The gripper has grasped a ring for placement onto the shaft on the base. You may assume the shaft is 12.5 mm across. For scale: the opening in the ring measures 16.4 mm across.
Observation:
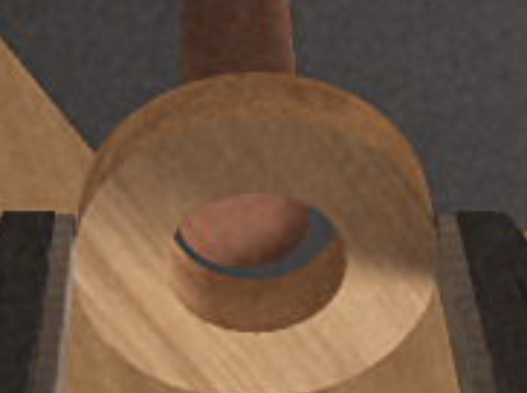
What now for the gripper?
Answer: It's lined up and straight, so slide it straight on.
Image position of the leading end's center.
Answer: (253, 213)
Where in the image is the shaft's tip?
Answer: (244, 217)
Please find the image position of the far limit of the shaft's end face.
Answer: (246, 268)
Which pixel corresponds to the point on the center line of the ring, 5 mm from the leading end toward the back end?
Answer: (256, 257)
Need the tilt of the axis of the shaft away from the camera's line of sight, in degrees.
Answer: 46°
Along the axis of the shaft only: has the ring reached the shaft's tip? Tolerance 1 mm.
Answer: Yes
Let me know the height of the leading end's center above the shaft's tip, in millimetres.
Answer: 0.2 mm
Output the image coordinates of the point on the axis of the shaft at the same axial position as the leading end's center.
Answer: (244, 219)
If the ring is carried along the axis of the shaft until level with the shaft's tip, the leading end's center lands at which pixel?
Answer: (253, 211)
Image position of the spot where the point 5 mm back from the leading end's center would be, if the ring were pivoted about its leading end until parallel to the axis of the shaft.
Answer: (256, 257)
